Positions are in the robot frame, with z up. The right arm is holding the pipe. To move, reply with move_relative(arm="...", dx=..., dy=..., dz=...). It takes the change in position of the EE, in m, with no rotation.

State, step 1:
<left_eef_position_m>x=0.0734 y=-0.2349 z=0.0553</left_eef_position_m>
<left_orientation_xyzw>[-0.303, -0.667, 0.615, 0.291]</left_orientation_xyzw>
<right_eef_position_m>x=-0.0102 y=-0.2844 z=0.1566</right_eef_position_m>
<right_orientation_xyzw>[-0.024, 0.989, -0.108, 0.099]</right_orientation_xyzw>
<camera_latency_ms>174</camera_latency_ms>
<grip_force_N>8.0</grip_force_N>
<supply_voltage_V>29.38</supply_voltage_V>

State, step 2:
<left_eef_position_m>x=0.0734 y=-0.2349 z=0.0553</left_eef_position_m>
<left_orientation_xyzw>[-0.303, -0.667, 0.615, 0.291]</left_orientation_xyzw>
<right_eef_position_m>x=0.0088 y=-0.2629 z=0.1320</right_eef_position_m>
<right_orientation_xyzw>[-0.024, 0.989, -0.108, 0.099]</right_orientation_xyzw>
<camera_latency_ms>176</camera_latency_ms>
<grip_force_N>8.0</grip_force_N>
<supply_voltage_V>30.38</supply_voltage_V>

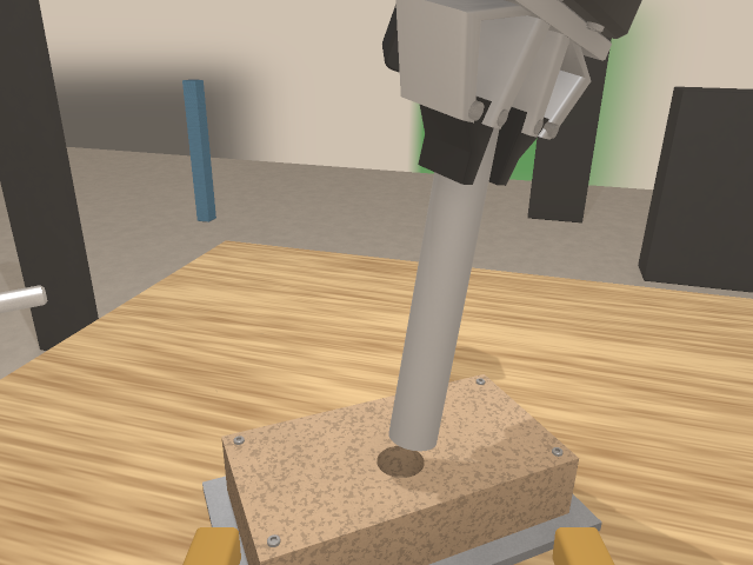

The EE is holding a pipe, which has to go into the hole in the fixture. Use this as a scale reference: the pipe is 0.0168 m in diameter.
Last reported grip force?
8.0 N
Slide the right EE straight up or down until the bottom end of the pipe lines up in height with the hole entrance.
move_relative(arm="right", dx=0.0000, dy=0.0000, dz=-0.0134)
